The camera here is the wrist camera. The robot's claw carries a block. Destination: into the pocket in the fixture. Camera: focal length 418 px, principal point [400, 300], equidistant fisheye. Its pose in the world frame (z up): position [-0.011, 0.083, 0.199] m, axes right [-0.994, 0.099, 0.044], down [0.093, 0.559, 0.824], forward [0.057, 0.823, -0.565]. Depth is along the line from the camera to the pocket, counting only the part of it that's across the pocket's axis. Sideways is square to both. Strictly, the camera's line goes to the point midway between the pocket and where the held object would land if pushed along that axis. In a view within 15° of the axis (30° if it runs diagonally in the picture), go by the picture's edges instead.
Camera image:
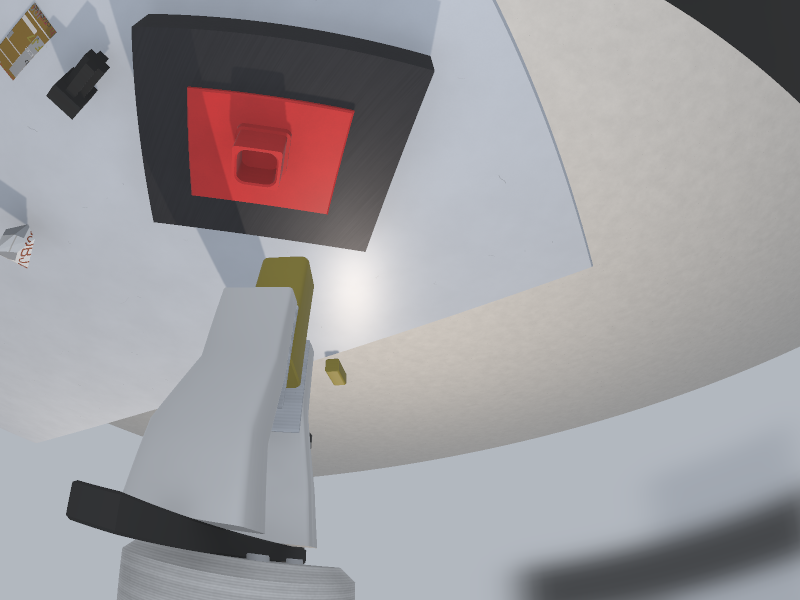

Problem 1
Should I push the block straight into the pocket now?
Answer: No. Swing the block's back end 4° right and 8° to the far side, pivoting on its leading end. Twist it 17° clockwise, as seen from its back end. Move the block 24.8 mm left and 29.0 mm to the far side. Then guide it straight in.
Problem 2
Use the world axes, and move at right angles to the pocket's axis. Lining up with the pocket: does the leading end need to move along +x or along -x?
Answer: +x
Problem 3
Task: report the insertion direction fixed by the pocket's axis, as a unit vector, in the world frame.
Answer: [0.00, 0.00, -1.00]
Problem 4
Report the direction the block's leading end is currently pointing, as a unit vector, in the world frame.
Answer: [0.00, 0.15, -0.99]
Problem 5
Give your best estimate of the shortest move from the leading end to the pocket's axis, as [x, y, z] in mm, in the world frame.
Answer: [35.7, 13.4, 0.0]
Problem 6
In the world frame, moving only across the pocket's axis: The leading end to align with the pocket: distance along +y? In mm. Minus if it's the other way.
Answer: 13.4
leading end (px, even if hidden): [288, 273]
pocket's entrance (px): [255, 168]
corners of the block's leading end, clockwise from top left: [263, 258], [306, 256], [313, 288], [272, 289]
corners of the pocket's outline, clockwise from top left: [236, 149], [277, 155], [274, 187], [235, 181]
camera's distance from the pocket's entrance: 23.5 cm
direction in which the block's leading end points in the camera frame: [-0.03, -0.73, 0.68]
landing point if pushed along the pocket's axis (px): [312, 137]
